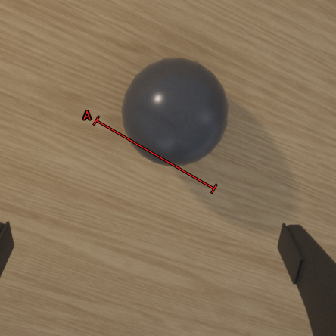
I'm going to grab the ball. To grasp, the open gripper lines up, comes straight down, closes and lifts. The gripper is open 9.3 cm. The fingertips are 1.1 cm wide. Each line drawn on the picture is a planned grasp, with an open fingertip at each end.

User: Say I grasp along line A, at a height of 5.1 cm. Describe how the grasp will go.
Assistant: It slips out as the fingers close.
